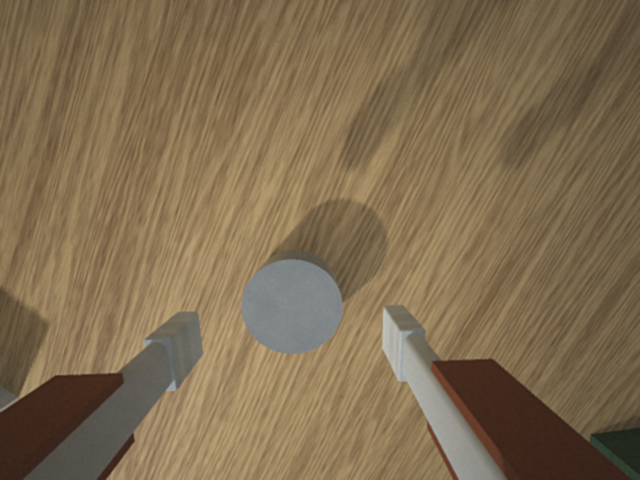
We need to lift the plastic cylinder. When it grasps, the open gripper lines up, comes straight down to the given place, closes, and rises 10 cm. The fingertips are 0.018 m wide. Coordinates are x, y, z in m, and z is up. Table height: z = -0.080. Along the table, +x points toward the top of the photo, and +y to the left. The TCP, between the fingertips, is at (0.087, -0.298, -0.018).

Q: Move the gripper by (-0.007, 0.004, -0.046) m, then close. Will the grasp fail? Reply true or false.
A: false
